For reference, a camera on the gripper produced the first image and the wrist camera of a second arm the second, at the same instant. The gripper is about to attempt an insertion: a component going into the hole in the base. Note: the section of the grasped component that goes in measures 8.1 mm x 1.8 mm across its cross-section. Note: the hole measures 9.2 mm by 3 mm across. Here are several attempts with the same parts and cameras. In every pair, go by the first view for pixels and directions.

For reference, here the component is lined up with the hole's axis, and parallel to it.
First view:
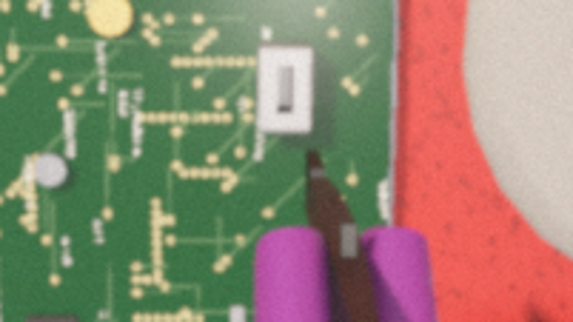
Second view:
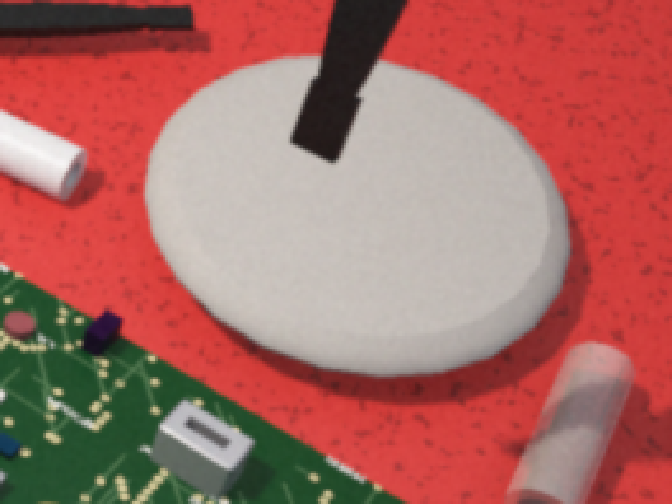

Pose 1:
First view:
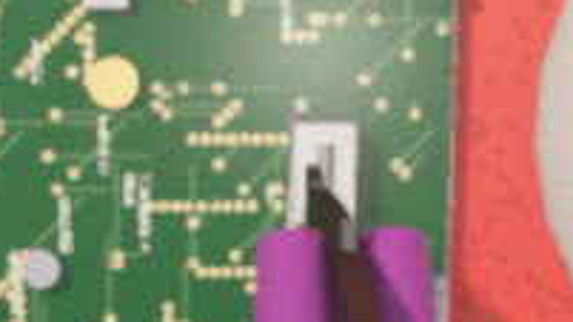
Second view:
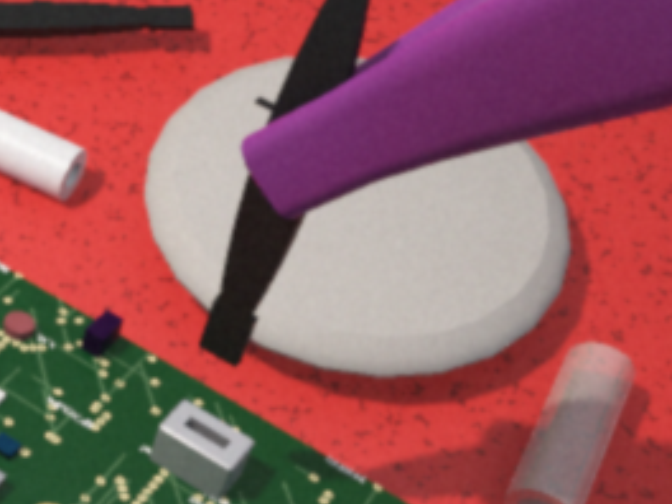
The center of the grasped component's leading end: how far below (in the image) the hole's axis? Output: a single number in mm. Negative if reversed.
-2.1

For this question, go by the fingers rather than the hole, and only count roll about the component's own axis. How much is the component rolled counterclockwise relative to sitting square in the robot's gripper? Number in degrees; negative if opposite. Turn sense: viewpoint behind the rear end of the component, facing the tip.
0.0

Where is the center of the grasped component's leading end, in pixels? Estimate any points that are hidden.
(311, 191)

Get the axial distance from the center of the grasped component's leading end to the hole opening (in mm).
23.0 mm

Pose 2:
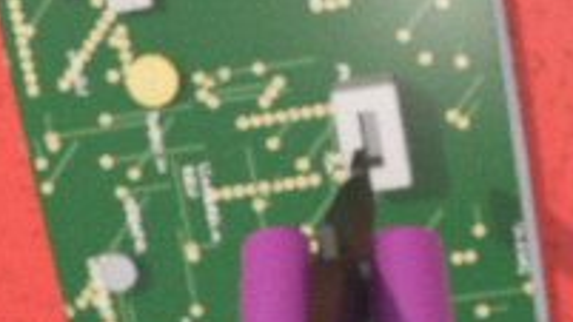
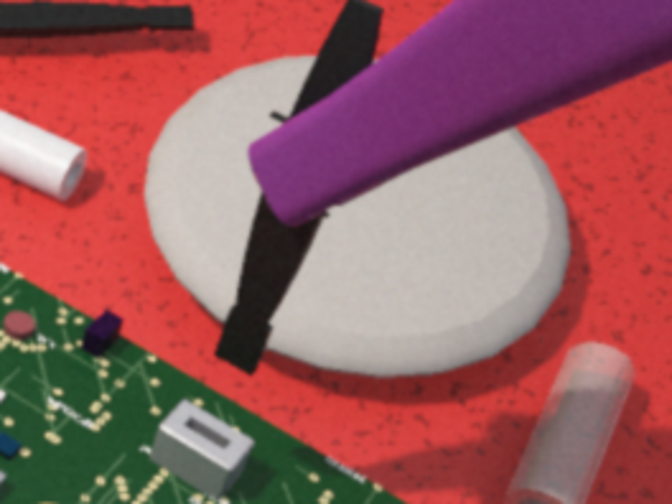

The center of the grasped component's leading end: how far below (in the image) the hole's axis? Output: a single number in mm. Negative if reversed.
0.3

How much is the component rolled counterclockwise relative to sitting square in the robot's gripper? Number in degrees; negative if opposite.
11.1

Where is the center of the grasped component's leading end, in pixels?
(364, 175)

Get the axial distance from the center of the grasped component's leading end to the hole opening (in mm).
19.5 mm
